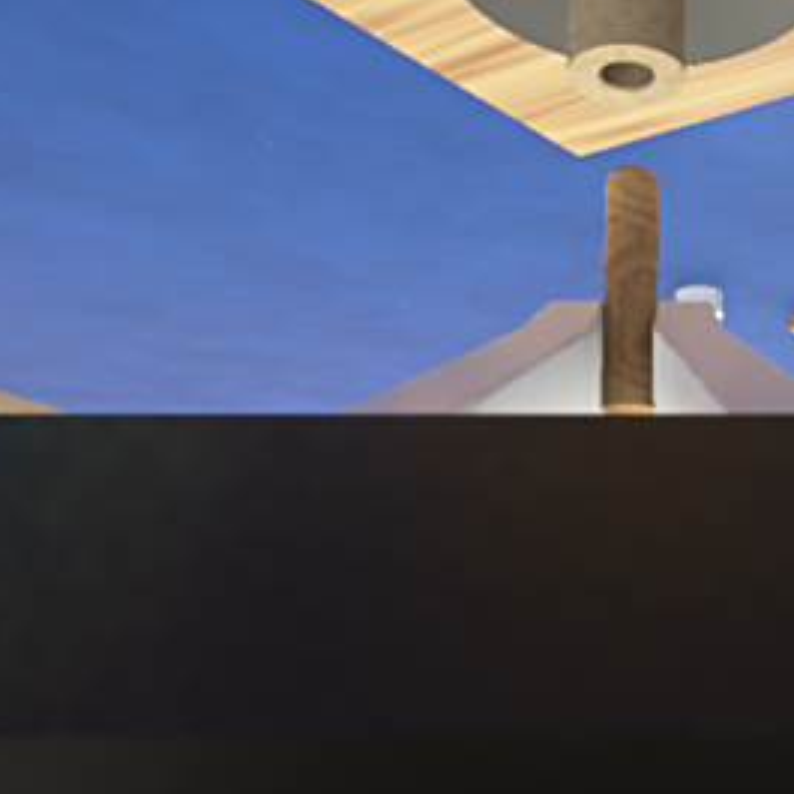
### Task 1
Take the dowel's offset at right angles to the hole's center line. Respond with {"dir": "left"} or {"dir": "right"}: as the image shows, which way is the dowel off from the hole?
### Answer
{"dir": "right"}
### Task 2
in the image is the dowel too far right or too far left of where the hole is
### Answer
too far right
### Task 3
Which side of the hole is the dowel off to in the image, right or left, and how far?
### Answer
Right, 1.5 mm
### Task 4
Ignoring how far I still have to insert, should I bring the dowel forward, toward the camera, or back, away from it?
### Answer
I should bring it back.
